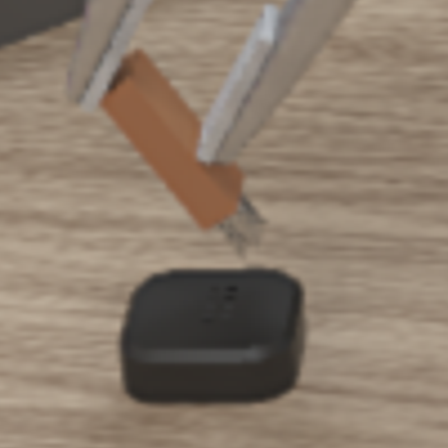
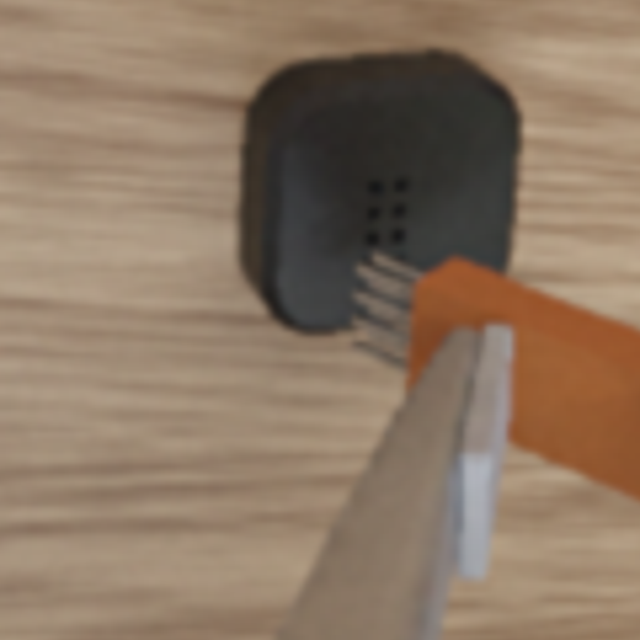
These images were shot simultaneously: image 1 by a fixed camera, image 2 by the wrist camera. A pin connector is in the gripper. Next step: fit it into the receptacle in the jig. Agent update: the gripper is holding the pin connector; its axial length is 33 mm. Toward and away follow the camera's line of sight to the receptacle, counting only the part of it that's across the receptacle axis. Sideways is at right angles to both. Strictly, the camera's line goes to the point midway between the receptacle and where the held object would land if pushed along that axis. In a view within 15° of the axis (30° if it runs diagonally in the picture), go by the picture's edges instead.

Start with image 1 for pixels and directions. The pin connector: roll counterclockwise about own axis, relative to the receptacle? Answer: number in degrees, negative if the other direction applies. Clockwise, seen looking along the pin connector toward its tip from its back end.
1

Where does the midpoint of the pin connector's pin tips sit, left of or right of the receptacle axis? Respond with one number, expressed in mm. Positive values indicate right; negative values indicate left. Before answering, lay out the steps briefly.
Tip at (254,239), receptacle at (220,302)
Gap along the axis ≈ 8.9 mm
Pushed straight in, it lands at (258,292)
Its miss has a component of 39.3 px right
Scale that way ≈ 6.83 px/mm
Offset = 39.3 / 6.83 = 5.8 mm
Answer: 5.8

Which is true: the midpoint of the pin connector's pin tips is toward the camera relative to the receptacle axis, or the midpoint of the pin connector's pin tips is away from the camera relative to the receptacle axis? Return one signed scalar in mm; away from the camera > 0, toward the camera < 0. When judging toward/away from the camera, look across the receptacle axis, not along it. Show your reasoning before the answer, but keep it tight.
Image 1: tip at (254,239), receptacle at (220,302)
Image 2: tip at (364,300), receptacle at (386,225)
Let g be the gap along the axis, d the offset away from image 1's camera, and s the offset to the right in image 1
s ≈ 5.8 mm
In image 1 it looks 8.5 mm out along the axis: 0.86 g + 0.52 d = 8.5
In image 2 it looks -5.8 mm across the axis (right is positive): -0.53 d - 0.85 s = -5.8
Solving: g = 8.9 mm, d = 1.6 mm
Answer: 1.6

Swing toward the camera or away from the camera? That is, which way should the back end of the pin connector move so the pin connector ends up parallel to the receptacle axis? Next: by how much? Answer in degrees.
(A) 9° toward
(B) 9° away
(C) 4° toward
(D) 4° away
A
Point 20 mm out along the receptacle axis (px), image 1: (208,183)
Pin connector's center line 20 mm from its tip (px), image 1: (171,138)
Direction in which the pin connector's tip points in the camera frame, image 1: [0.58, 0.77, 0.26]
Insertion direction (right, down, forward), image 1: [0.05, 0.91, 0.40]
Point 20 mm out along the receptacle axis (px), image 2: (472,318)
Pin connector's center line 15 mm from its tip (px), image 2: (506,359)
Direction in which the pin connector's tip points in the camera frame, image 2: [-0.83, -0.21, 0.51]
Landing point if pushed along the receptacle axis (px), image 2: (330,259)
